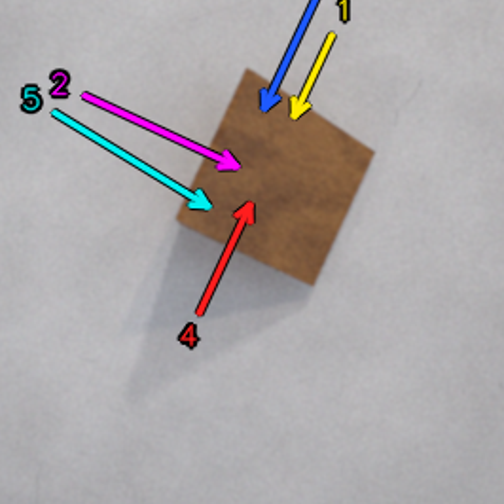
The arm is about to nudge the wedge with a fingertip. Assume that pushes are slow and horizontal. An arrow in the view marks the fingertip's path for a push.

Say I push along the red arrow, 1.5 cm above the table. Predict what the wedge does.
It slides along with almost no turn.
